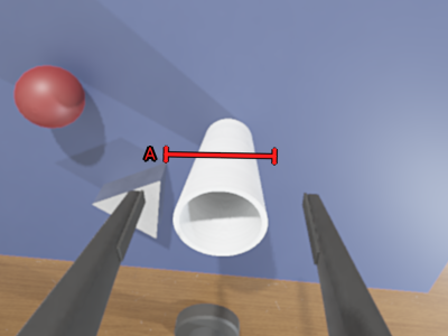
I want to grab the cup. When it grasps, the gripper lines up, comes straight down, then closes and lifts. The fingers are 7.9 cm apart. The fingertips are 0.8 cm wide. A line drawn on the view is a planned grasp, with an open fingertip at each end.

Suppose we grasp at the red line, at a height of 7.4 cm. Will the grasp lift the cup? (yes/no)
no
